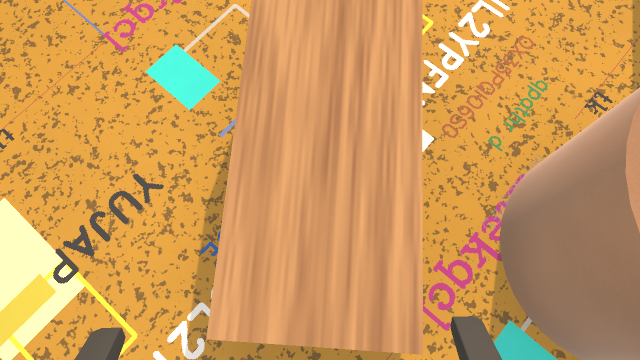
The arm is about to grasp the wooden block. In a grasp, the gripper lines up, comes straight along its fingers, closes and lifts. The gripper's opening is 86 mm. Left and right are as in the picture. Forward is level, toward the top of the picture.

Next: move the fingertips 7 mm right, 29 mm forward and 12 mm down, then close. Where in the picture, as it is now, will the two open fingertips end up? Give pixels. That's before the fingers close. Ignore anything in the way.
(176, 233) and (457, 224)

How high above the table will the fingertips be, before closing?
44 mm

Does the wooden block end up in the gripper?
No

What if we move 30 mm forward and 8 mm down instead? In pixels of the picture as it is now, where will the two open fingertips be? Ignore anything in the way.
(148, 227) and (435, 217)

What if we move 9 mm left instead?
(90, 332) and (417, 322)

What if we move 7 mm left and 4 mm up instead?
(90, 332) and (428, 322)

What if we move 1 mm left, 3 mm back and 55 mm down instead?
(183, 337) and (411, 330)
